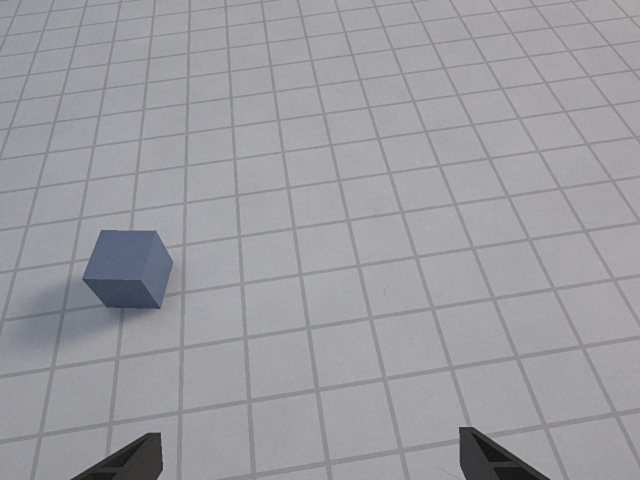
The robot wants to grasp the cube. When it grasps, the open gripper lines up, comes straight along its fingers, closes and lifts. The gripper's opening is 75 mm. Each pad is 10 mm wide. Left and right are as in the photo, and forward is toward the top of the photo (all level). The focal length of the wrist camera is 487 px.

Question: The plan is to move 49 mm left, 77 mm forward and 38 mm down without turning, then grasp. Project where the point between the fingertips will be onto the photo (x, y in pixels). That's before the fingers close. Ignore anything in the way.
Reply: (200, 273)

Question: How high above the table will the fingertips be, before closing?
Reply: 10 mm

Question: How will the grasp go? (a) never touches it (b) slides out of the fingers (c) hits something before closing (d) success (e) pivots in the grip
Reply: c

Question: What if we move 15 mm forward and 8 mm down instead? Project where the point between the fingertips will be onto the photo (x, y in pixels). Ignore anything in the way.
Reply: (311, 398)

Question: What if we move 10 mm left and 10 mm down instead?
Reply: (273, 458)

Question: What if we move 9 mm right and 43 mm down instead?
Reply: (346, 479)

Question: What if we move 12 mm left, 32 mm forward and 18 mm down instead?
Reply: (275, 356)

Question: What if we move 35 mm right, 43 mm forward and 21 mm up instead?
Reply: (438, 254)

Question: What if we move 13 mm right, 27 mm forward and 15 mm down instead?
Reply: (355, 364)

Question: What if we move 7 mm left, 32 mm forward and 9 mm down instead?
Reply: (288, 344)

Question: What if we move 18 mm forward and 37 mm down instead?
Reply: (317, 417)
